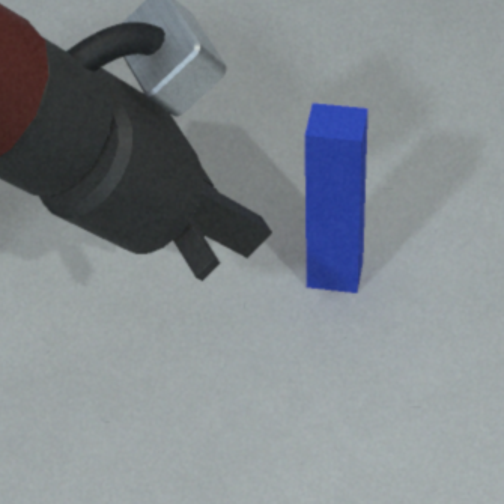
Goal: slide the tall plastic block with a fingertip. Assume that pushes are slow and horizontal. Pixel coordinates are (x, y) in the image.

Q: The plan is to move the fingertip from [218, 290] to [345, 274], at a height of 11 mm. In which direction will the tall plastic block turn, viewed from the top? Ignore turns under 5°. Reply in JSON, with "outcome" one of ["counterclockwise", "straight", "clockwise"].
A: {"outcome": "counterclockwise"}
